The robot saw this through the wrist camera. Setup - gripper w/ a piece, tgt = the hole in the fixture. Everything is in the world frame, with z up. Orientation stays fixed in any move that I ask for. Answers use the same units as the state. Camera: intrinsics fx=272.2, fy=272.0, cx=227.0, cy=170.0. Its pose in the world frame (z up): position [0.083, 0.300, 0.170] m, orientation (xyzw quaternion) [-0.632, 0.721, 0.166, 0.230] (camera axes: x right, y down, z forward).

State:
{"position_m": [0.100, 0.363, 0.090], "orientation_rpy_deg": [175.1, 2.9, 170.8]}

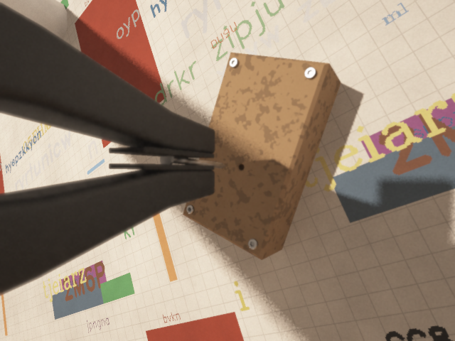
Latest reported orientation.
[175.1, 2.9, 170.8]
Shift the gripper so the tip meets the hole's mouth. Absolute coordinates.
[0.100, 0.361, 0.080]
